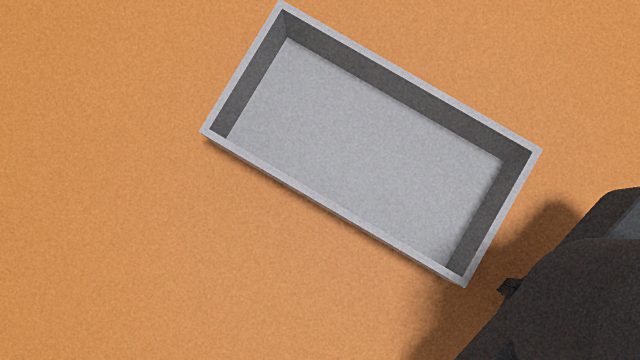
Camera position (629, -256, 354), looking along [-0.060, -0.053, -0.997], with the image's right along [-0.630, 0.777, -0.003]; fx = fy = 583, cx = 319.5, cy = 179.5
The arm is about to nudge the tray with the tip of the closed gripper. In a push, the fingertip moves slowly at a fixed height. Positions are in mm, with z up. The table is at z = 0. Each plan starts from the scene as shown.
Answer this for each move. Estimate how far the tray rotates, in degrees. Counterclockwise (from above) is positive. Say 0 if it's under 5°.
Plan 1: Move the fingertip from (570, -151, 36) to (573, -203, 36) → 0
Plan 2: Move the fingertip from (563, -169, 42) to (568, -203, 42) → 0
